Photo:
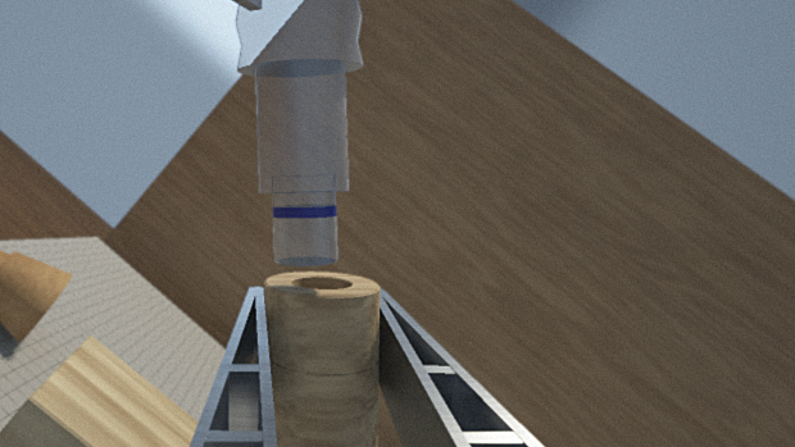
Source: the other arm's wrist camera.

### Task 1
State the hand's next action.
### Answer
Swing the gripped piece's back end 2.6 degrees right, pivoting on its tip. Shift the gripped piece 0.003 m right and 0.007 m away from the camera. Then guide it straight in.
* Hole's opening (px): (321, 282)
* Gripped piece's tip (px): (305, 261)
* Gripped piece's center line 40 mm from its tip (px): (299, 46)
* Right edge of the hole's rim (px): (351, 283)
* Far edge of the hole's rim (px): (320, 276)
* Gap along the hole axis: 0.005 m
